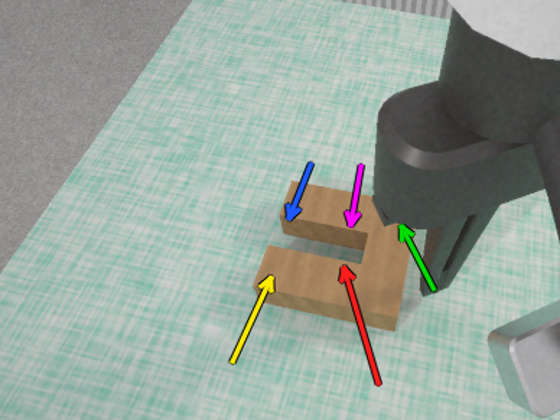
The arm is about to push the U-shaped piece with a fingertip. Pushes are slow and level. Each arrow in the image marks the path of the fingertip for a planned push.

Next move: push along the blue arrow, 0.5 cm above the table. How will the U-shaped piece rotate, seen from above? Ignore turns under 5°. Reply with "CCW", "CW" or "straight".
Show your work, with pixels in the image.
The push goes from [310, 164] to [289, 218].
In the image, it goes mostly down.
The center of mass is at [345, 253]. Projected to the push's height, it's at [346, 259].
The push's line passes left of the center of mass.
Pushing down, left of the center of mass, turns it counterclockwise.
Answer: CCW
